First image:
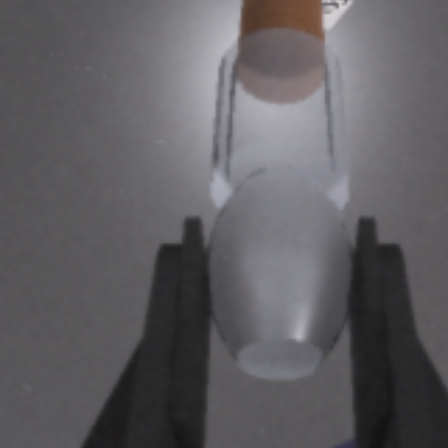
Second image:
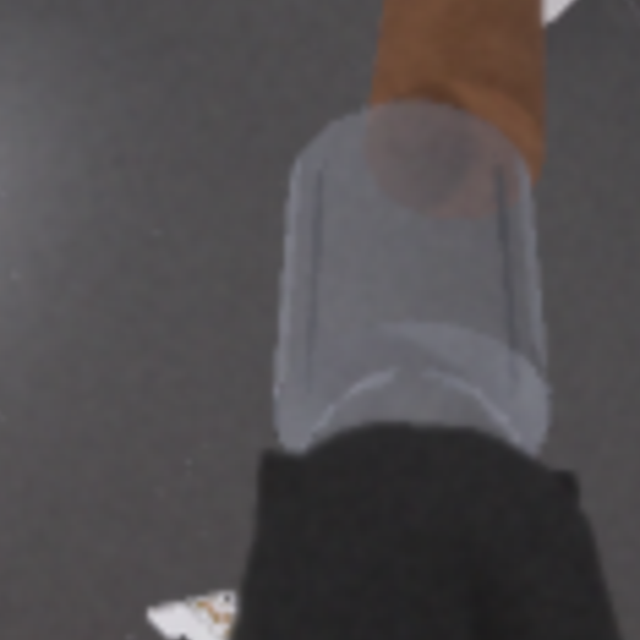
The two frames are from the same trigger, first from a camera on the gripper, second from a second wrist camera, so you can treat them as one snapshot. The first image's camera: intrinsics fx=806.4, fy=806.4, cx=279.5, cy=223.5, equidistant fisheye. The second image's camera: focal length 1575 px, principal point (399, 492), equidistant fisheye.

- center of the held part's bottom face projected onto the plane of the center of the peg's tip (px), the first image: (280, 53)
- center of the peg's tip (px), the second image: (453, 153)
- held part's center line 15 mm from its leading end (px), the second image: (411, 329)
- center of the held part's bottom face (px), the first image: (280, 75)
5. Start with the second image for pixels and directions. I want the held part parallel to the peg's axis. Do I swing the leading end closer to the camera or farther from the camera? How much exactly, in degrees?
0°
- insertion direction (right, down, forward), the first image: [0.01, -0.74, 0.67]
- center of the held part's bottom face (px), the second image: (410, 194)
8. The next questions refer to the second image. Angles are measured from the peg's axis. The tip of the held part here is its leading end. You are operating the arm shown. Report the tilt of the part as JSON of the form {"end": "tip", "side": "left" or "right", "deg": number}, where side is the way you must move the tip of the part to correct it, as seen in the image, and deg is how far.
{"end": "tip", "side": "right", "deg": 4}
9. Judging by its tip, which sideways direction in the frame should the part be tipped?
Right
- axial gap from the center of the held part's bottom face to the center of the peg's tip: 0.6 cm
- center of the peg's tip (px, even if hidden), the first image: (281, 69)
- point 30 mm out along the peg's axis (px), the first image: (278, 201)
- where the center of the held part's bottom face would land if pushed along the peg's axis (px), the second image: (414, 148)
